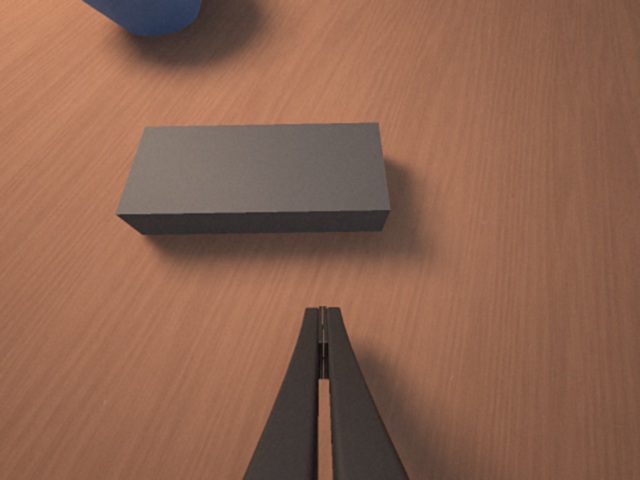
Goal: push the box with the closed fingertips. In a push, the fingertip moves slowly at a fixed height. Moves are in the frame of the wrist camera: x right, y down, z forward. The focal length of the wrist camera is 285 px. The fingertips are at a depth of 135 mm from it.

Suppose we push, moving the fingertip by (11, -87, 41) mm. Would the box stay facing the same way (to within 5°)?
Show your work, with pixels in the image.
The push goes from (322, 321) to (339, 161).
In the image, it goes mostly up.
The center of mass is at (261, 178).
The push's line passes right of the center of mass.
Pushing up, right of the center of mass, turns it counterclockwise.
Answer: No
